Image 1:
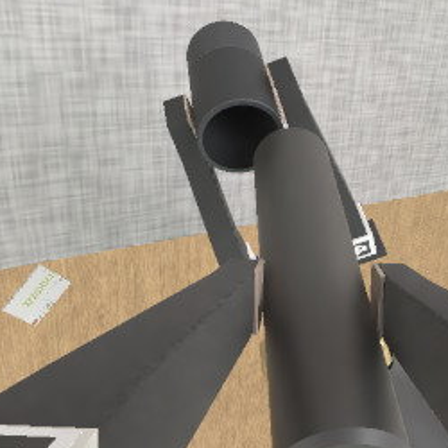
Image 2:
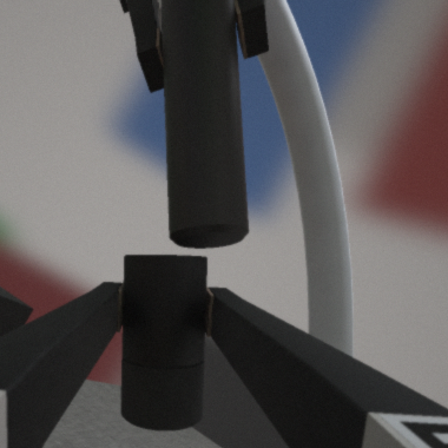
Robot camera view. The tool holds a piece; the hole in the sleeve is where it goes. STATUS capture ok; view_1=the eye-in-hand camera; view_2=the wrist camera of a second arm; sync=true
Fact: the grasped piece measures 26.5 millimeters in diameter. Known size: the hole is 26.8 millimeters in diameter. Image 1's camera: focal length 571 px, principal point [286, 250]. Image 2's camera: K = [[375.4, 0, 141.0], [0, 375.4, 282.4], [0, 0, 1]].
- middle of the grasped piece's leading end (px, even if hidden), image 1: [290, 159]
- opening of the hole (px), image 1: [241, 138]
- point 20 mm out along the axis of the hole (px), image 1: [248, 174]
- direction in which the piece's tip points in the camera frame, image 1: [-0.08, -0.61, 0.78]
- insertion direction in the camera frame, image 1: [-0.18, -0.71, 0.68]
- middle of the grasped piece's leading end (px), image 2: [208, 241]
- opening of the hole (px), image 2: [165, 256]
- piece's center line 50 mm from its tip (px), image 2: [201, 103]
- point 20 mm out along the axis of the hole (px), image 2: [167, 201]
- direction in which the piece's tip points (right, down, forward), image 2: [0.02, 0.99, -0.13]
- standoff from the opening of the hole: 0.005 m
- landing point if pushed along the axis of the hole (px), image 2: [208, 255]
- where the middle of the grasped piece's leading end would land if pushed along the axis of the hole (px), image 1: [288, 150]
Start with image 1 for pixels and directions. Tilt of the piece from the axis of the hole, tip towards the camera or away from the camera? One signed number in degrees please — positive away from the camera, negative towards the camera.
9
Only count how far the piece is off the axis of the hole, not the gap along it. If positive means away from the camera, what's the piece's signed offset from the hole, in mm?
+10 mm
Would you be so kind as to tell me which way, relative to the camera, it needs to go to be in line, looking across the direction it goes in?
Toward the camera
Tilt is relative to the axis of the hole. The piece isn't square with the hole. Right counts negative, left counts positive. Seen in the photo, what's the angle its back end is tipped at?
4°
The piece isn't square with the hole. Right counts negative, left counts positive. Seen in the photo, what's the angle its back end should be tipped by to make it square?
-4°
